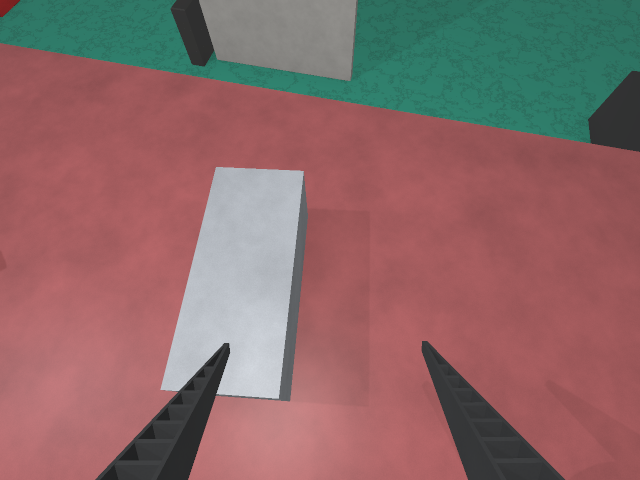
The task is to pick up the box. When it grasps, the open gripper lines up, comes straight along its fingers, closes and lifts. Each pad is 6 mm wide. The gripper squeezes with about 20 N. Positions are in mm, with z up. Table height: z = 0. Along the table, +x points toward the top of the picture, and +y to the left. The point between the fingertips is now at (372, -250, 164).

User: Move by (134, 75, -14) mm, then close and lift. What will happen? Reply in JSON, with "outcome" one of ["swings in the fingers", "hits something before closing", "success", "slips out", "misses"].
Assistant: {"outcome": "misses"}

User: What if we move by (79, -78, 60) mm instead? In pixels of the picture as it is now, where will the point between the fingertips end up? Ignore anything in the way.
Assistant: (491, 149)

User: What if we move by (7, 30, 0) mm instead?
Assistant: (270, 333)

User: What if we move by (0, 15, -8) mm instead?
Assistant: (297, 349)
